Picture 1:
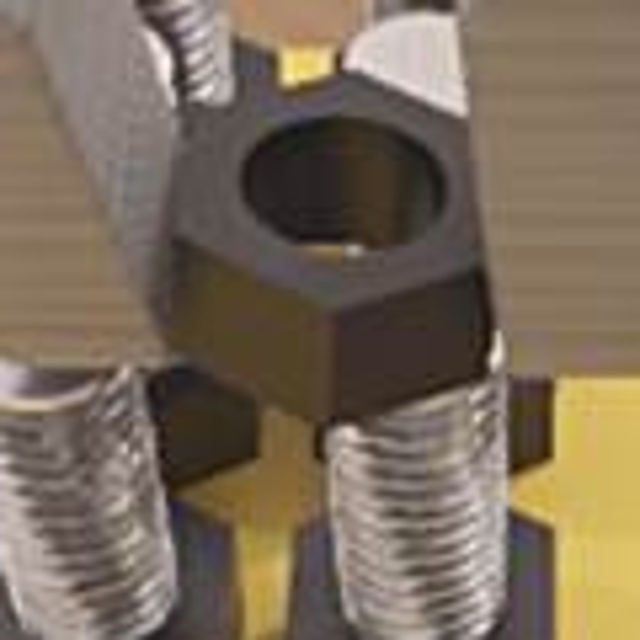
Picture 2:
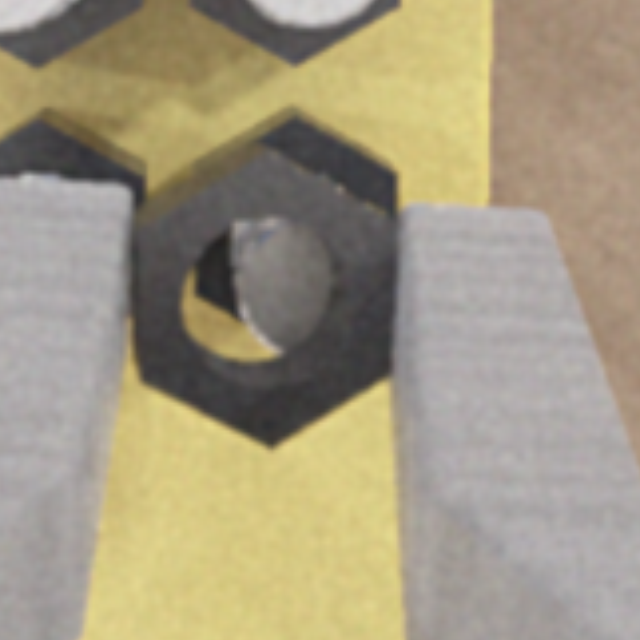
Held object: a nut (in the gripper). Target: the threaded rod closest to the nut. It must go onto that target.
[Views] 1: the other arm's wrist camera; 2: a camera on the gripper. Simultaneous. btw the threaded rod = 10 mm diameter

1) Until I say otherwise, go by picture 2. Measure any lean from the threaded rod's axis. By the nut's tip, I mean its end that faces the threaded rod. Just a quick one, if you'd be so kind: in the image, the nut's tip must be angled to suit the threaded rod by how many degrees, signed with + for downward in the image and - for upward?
-2.0°
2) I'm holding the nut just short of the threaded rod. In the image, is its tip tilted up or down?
Down
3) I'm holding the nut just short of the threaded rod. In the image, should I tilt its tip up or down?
Up
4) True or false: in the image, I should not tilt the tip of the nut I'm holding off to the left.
True
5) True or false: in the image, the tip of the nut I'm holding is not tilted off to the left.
False
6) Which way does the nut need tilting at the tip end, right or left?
Right
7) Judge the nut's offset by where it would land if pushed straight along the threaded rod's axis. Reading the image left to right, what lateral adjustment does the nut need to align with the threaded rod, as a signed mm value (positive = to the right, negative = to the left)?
+3.9 mm
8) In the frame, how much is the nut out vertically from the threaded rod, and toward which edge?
1.0 mm, toward the top edge
